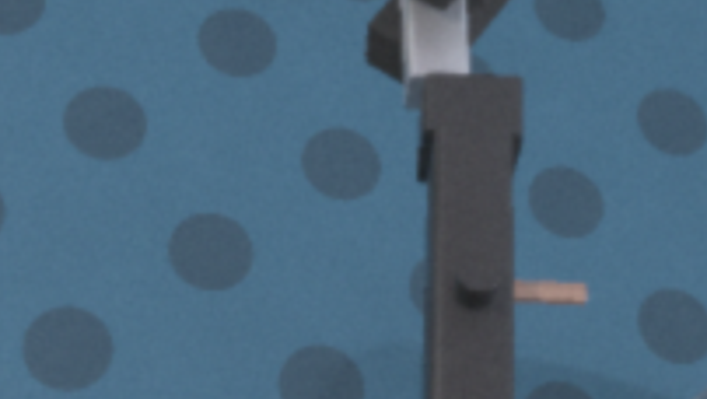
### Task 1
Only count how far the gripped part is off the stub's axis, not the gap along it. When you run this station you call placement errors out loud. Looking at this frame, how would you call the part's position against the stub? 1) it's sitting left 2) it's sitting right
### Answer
2

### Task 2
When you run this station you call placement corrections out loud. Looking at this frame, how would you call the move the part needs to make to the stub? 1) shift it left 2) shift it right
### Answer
1

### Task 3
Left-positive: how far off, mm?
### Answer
-3.7 mm

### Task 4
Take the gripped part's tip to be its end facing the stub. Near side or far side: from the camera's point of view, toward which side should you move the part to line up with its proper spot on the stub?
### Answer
Near side

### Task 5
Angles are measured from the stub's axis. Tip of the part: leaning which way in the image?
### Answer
Right

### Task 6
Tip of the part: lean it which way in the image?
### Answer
Left
